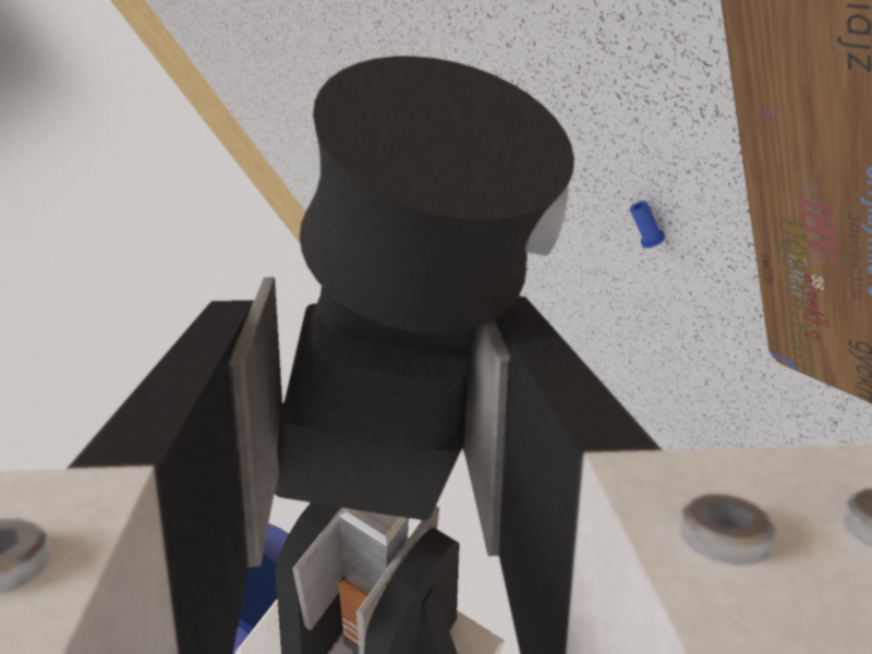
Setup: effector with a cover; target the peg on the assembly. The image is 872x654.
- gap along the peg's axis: 22.0 mm

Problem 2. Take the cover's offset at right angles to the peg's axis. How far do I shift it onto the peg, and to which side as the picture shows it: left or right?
1.6 mm to the right

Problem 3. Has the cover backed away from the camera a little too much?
No

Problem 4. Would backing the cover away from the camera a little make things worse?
No

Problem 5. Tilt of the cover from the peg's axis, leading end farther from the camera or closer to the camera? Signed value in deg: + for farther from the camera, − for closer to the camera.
1
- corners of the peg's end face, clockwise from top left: (363, 490), (401, 513), (385, 536), (346, 512)
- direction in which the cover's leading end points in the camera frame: [-0.21, 0.62, 0.75]

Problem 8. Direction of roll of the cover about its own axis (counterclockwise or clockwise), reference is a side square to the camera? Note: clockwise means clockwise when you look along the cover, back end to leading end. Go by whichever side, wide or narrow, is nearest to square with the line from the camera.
counterclockwise

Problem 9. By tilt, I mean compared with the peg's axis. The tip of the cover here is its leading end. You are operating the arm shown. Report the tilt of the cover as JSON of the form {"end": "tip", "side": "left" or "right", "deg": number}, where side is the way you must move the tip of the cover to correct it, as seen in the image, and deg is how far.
{"end": "tip", "side": "right", "deg": 9}

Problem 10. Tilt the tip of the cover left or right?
Right

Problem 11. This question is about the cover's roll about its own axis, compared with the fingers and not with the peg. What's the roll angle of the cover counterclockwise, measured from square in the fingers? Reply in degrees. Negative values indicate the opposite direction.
-8
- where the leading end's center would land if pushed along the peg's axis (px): (363, 525)
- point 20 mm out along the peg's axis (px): (373, 444)

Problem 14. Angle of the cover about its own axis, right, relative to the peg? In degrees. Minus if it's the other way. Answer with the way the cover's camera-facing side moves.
29

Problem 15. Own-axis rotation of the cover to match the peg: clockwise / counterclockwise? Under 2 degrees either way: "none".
clockwise
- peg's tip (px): (374, 512)
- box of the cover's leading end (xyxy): [270, 383, 440, 523]
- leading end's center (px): (360, 450)
